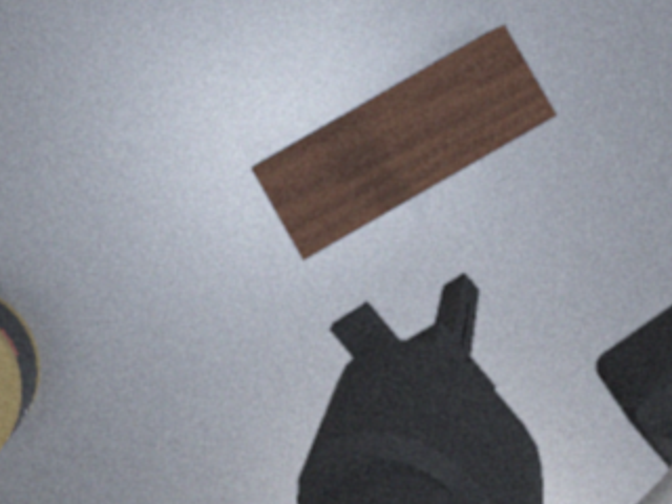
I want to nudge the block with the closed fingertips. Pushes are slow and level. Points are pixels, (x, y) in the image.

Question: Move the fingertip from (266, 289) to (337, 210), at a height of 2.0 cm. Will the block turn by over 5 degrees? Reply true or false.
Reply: false
